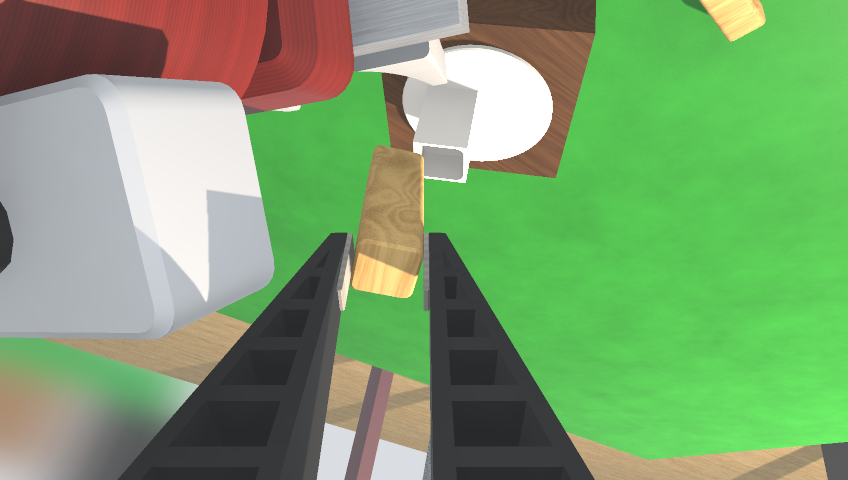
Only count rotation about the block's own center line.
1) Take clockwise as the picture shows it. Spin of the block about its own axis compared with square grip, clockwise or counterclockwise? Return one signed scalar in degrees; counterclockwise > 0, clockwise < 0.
-14
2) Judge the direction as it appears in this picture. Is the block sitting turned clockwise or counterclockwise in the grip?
clockwise
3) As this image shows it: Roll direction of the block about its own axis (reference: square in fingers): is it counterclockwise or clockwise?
clockwise
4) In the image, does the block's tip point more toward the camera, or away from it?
away
